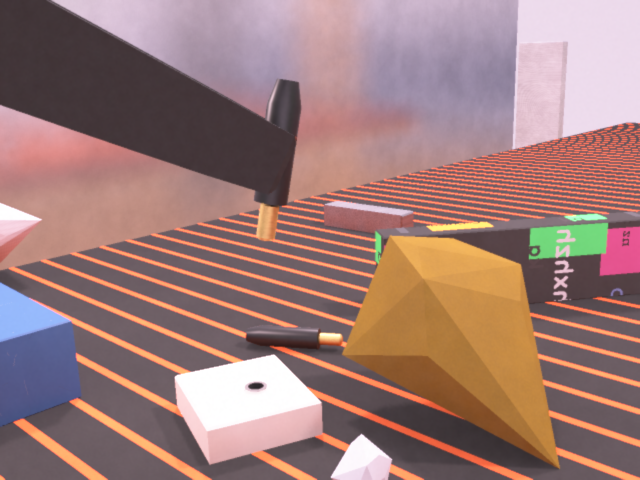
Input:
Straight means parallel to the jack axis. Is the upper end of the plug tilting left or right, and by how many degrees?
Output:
Right, 11 degrees
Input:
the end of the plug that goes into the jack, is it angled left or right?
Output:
left
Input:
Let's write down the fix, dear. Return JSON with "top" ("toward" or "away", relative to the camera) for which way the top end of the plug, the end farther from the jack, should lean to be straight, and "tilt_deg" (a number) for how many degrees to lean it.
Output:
{"top": "toward", "tilt_deg": 4}
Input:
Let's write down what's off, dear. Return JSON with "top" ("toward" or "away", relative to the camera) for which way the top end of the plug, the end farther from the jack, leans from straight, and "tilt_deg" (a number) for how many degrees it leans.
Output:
{"top": "away", "tilt_deg": 4}
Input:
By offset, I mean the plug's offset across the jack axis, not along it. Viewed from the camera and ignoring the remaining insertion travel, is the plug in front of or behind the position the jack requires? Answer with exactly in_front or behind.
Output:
in_front
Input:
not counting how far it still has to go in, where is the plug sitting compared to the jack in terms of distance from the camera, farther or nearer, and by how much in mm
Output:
nearer, 42.3 mm
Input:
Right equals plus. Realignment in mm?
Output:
-5.6 mm
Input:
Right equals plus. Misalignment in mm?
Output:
5.6 mm
